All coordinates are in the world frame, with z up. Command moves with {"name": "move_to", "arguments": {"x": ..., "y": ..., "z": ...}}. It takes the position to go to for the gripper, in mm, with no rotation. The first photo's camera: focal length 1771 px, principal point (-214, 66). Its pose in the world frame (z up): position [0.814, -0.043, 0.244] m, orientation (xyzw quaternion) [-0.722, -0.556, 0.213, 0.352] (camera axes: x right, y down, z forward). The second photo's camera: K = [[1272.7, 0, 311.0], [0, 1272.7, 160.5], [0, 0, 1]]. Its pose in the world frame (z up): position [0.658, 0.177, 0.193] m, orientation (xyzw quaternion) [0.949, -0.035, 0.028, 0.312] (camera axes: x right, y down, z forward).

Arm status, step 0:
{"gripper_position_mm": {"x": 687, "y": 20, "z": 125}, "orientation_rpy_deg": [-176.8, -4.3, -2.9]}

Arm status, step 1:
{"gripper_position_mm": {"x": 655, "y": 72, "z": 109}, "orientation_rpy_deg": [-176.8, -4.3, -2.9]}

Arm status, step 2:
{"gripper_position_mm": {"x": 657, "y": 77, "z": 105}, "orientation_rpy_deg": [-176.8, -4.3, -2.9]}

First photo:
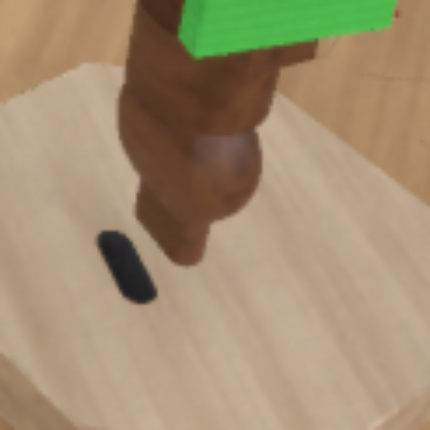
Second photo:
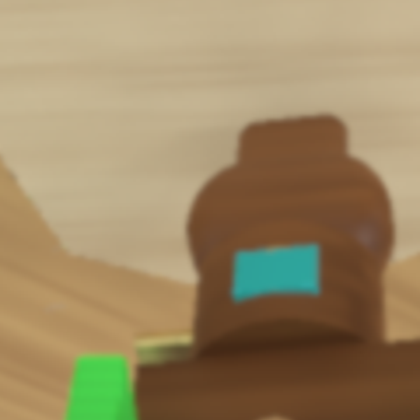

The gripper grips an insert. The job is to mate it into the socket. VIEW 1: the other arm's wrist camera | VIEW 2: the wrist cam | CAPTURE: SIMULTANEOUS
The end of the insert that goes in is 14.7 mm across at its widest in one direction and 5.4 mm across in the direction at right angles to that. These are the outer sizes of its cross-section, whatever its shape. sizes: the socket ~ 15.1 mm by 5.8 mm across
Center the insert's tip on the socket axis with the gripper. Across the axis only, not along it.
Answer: {"name": "move_to", "arguments": {"x": 657, "y": 71, "z": 105}}
